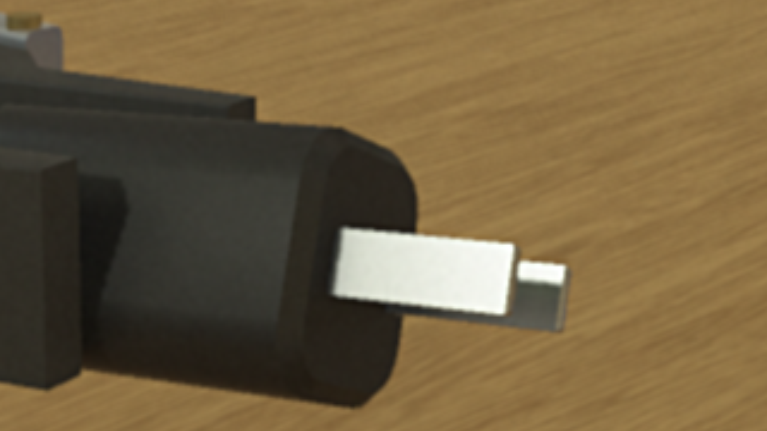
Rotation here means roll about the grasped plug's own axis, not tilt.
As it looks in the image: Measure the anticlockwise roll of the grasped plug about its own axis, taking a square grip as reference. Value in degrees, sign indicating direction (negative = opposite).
-23
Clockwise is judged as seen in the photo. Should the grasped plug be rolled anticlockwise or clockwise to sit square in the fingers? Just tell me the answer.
anticlockwise
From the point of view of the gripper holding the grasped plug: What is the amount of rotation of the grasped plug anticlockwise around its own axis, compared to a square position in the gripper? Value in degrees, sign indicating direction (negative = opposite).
23
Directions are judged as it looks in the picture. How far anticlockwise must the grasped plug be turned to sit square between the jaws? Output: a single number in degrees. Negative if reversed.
23
